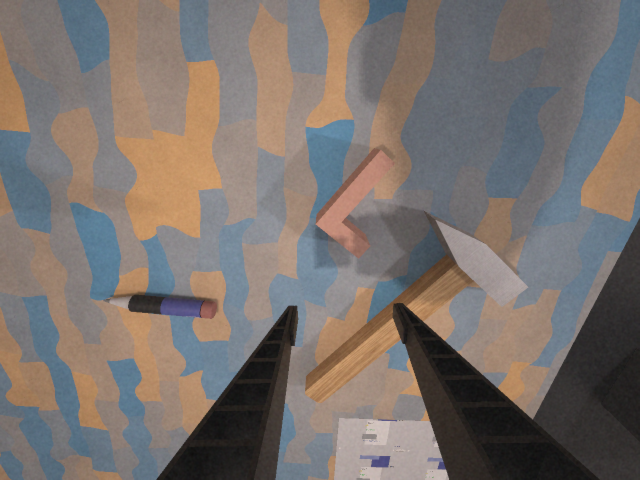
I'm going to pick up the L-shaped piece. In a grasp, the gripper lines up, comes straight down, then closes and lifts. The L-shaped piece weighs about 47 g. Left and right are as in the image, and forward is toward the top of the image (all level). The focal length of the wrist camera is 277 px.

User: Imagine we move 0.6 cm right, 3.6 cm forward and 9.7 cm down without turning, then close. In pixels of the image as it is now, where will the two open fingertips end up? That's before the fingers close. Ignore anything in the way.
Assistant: (312, 214) and (377, 212)

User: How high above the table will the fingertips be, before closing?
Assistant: 1.1 cm

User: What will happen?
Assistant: It's held firmly, and lifts cleanly.
